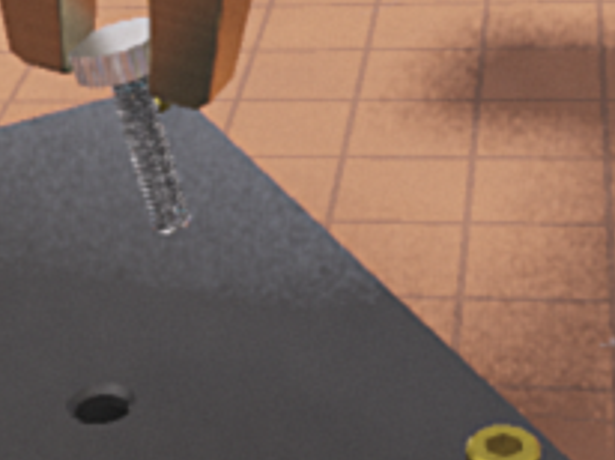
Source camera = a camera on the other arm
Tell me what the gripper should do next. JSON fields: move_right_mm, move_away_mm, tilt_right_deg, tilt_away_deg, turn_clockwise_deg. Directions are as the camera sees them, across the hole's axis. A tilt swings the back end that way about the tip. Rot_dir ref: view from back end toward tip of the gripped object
{"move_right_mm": -9.5, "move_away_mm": -13.5, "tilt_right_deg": 10, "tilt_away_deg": -7, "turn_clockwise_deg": 0}
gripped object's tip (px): (172, 224)
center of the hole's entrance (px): (101, 403)
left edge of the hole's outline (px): (74, 407)
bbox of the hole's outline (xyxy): [74, 387, 128, 419]
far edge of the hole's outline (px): (99, 388)
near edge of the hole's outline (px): (102, 419)
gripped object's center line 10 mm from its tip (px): (144, 132)
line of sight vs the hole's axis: 55°
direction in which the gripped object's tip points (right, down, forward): [0.26, 0.78, 0.57]
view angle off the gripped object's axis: 68°
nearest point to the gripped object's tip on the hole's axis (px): (85, 306)
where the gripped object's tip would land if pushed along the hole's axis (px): (182, 318)
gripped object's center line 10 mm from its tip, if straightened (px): (162, 132)
